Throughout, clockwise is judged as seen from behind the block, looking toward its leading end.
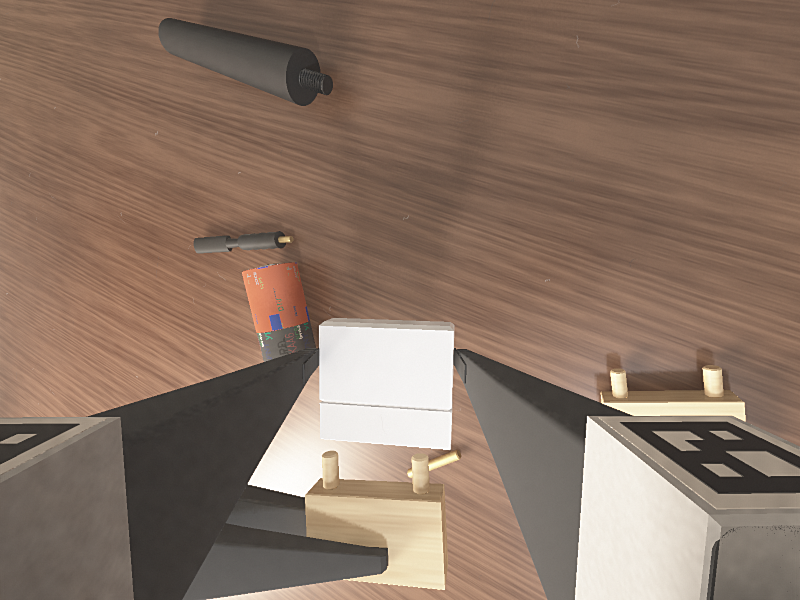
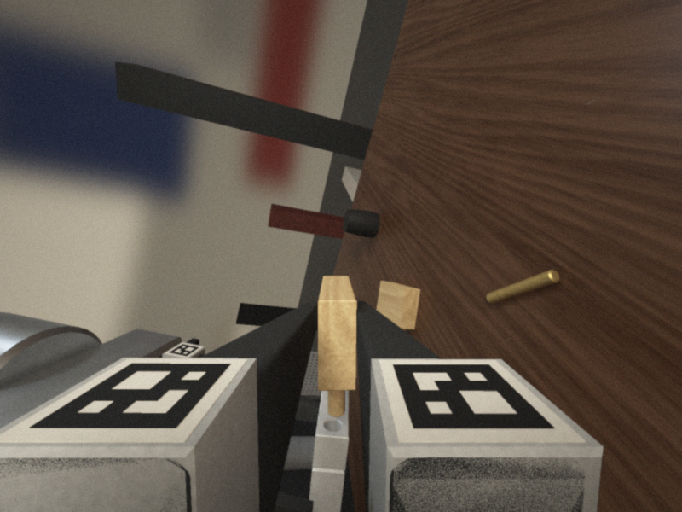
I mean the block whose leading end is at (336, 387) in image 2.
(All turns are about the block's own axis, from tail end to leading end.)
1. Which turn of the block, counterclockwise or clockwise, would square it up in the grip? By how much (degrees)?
Clockwise, 3 deg
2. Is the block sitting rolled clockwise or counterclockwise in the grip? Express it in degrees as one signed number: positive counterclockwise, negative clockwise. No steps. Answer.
3
